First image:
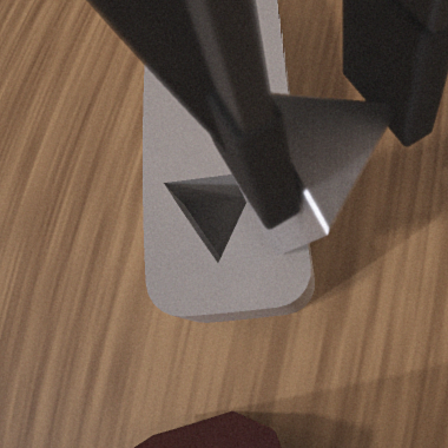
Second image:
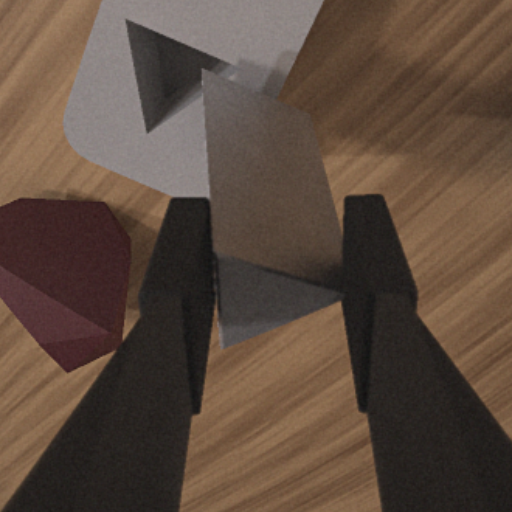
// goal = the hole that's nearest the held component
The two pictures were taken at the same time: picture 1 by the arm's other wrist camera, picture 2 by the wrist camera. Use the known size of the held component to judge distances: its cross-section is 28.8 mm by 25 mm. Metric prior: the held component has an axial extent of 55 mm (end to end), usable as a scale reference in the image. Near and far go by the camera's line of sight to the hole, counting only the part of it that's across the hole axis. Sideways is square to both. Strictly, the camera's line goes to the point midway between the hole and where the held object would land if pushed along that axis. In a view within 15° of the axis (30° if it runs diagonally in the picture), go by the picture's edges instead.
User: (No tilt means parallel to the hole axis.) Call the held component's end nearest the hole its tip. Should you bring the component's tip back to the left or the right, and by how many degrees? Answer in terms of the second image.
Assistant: The right, 15°

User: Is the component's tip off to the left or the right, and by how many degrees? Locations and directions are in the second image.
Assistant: The left, 15°

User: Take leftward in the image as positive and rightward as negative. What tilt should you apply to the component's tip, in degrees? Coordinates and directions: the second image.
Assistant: -15°

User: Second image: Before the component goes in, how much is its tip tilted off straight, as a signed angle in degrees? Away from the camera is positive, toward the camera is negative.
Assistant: -9°

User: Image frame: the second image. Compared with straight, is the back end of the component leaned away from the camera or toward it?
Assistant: Away from the camera

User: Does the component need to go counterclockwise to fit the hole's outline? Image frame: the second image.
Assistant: Yes

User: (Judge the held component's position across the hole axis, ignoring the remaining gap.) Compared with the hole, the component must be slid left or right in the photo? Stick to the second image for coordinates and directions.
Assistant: Left

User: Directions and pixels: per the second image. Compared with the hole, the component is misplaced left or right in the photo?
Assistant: Right

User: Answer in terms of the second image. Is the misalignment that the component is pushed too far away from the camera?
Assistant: Yes

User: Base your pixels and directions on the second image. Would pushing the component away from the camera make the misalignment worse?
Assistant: Yes
